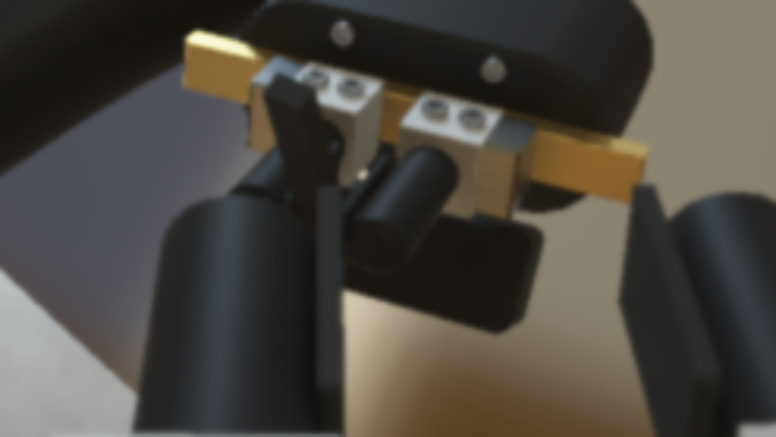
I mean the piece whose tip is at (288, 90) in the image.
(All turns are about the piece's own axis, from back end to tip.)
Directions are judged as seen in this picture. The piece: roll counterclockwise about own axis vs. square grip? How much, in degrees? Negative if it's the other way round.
-10
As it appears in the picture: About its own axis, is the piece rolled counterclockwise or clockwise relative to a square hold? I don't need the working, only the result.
Clockwise
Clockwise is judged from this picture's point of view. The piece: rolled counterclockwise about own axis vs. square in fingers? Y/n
No
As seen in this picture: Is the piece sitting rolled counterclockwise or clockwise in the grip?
Clockwise
